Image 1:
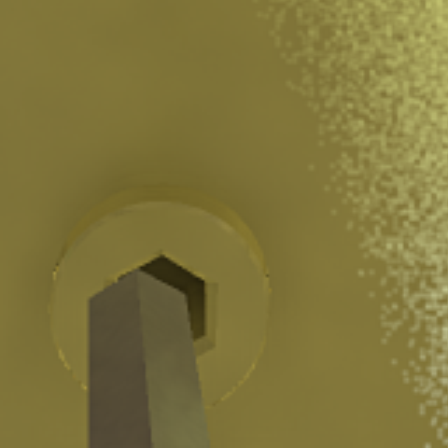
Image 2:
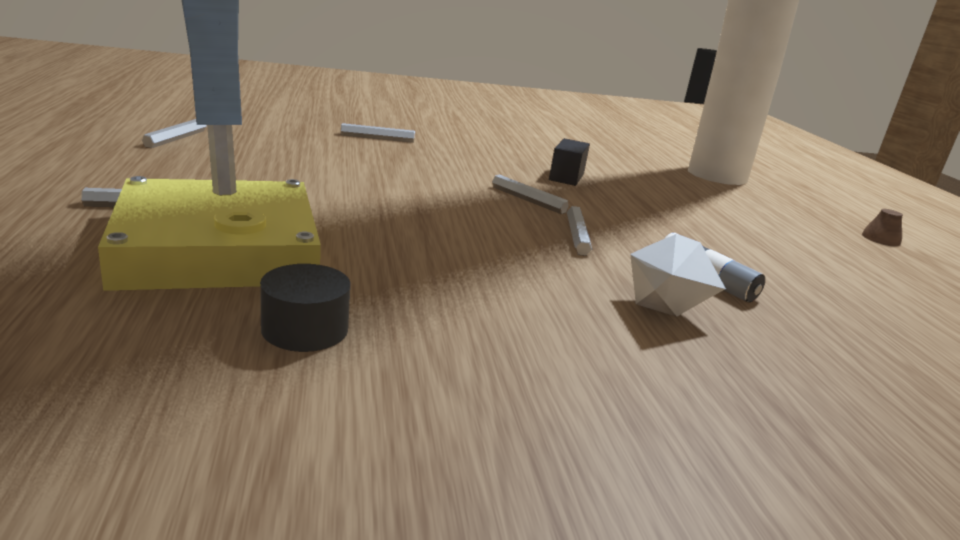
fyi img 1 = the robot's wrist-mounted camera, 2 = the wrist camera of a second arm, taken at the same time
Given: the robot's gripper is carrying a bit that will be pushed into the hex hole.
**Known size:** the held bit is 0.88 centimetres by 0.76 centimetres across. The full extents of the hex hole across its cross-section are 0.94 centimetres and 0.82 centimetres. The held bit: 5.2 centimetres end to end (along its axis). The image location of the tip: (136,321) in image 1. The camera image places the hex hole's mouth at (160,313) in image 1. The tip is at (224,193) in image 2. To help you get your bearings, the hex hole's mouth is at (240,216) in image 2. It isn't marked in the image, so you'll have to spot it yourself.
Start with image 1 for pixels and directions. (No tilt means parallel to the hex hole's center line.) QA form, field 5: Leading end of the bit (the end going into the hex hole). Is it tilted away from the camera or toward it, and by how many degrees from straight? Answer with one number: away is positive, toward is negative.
2.6°
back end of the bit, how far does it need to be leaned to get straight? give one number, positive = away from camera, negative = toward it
+2.6°
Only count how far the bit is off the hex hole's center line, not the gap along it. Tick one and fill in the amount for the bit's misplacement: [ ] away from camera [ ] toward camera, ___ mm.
Toward camera, 5.4 mm
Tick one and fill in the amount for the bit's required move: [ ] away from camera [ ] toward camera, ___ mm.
Away from camera, 5.4 mm
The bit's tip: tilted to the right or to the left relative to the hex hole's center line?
left
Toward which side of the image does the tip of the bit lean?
Left
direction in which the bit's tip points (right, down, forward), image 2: [-0.05, 0.93, 0.35]
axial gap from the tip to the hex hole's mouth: 10.2 mm
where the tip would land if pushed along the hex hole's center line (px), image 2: (225,218)
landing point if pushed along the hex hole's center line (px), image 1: (142,251)
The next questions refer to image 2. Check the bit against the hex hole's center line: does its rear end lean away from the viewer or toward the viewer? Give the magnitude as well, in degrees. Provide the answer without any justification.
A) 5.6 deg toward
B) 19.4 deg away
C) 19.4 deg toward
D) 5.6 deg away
D
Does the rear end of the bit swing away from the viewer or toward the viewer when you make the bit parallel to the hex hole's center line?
toward
